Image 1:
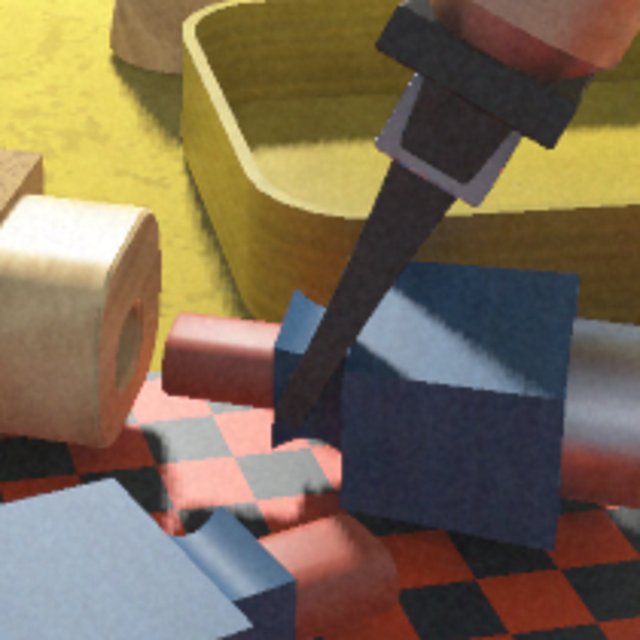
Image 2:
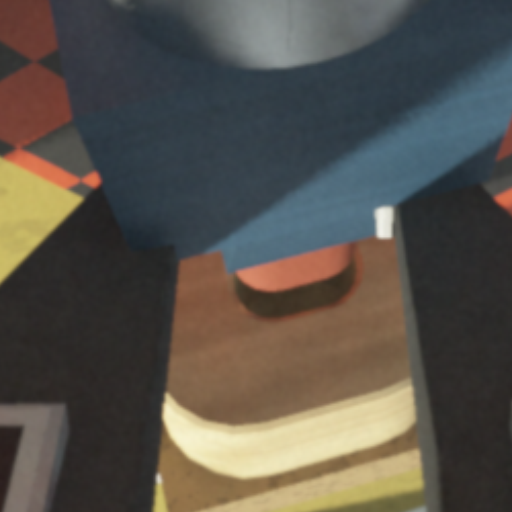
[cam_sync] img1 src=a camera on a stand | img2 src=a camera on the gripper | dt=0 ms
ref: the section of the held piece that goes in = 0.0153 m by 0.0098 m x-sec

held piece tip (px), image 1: [172, 352]
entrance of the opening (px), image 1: [129, 346]
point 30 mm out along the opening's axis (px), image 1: [326, 373]
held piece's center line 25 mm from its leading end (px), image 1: [337, 375]
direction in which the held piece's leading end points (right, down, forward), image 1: [-0.95, -0.07, 0.31]
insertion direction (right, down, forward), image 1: [-0.95, -0.07, 0.31]
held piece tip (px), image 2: [294, 248]
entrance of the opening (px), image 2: [295, 271]
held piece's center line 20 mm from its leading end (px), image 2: [290, 169]
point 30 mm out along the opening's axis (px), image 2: [290, 153]
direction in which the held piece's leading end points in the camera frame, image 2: [0.02, 0.55, 0.83]
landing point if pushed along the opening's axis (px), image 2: [295, 271]
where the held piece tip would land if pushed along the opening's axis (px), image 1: [129, 346]

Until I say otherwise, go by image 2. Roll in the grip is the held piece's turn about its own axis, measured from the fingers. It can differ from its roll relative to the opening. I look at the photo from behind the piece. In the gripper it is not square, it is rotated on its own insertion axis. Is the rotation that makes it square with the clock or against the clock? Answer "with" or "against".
with

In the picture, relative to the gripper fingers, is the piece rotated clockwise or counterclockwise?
It's rotated counterclockwise.

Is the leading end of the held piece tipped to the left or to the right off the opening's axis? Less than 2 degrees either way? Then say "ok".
ok

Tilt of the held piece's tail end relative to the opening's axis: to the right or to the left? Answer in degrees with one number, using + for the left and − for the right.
0

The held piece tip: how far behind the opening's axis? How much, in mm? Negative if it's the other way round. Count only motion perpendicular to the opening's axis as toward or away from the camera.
+0.1

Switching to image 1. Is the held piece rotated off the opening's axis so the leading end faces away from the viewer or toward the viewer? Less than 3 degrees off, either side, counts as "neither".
neither
